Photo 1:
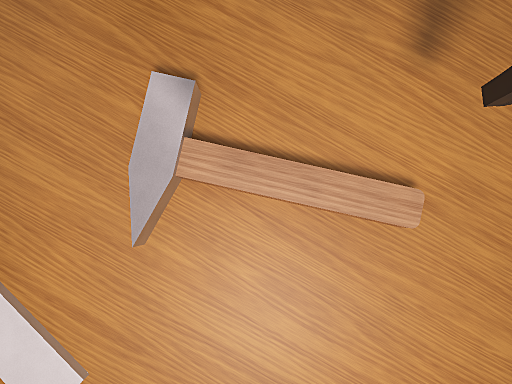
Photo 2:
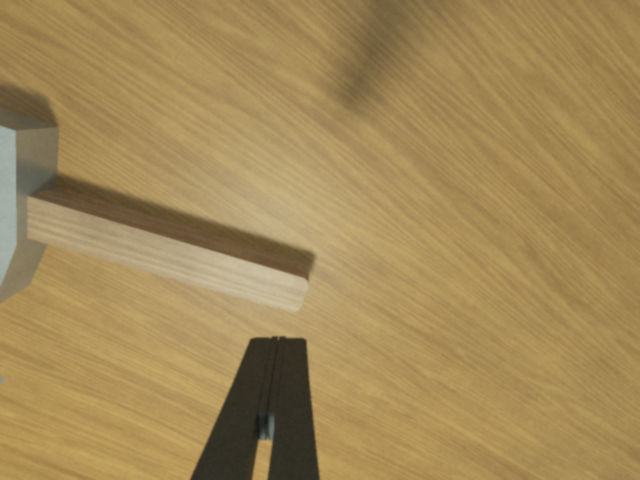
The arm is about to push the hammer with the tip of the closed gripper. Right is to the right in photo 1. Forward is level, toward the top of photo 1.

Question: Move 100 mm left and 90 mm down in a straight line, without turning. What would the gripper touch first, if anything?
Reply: Nothing
